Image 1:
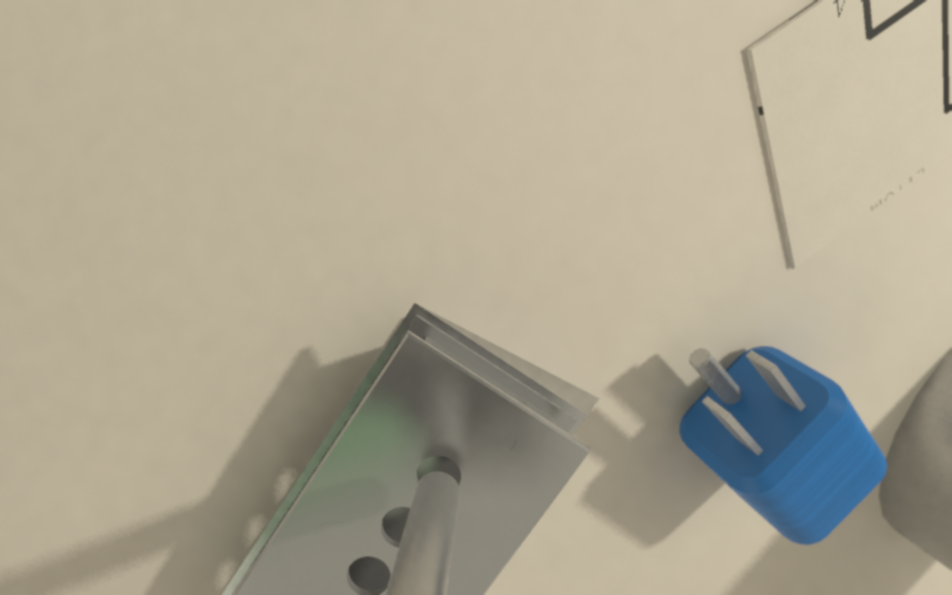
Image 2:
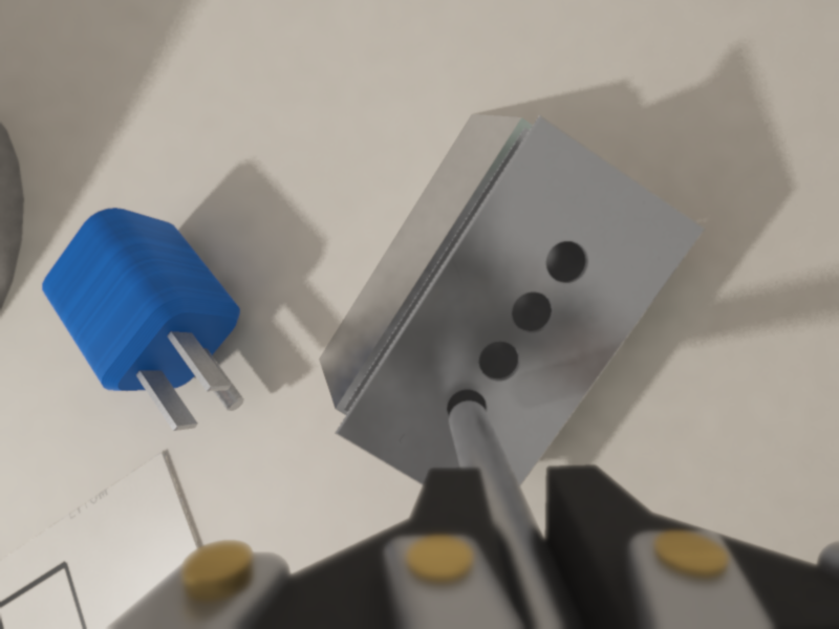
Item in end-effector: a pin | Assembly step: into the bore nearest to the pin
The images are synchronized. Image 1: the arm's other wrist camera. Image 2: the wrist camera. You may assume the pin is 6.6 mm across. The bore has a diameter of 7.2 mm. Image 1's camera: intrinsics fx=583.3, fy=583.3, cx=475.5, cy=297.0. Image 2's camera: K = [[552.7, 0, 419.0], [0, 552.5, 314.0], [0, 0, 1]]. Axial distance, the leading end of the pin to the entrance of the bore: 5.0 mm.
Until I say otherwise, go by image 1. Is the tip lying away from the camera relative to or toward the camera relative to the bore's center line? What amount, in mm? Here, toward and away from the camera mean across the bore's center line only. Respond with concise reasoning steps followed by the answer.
Image 1: tip at x=437, y=492, bore at x=438, y=477
Image 2: tip at x=468, y=419, bore at x=467, y=408
Let g be the gap along the axis, d the offset away from image 1's camera, and s the offset to the right in image 1
s ≈ 0.2 mm
In image 1 it looks 2.1 mm out along the axis: 0.45 g + 0.89 d = 2.1
In image 2 it looks 1.8 mm out along the axis: 0.35 g - 0.88 d - 0.33 s = 1.8
Solving: g = 5.0 mm, d = -0.1 mm
Answer: 0.1 mm toward

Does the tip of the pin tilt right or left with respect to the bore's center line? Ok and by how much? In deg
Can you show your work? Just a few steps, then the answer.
Tip at x=437, y=492
20 mm back along its center line: x=419, y=577
If it were straight, that would be at x=426, y=577
The difference has a component of 6.7 px left
At about 8.73 px/mm, that's 6.7 / 8.73 = 0.8 mm
Its tail end leans asin(0.8 / 20) = 2° that way, so its tip points right
Answer: 2° right

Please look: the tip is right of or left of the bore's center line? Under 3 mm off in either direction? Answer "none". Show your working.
Tip at x=437, y=492, bore at x=438, y=477
Gap along the axis ≈ 5.0 mm
Pushed straight in, it lands at x=439, y=476
Its miss has a component of 1.4 px right
Scale that way ≈ 6.37 px/mm
Offset = 1.4 / 6.37 = 0.2 mm
Answer: none
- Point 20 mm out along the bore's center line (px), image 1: x=428, y=552
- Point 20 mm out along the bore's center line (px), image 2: x=479, y=456
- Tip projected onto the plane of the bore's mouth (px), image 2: x=465, y=409

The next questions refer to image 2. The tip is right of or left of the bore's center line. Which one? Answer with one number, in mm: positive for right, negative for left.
-0.2

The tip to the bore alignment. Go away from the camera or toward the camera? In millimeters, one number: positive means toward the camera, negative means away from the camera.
0.1
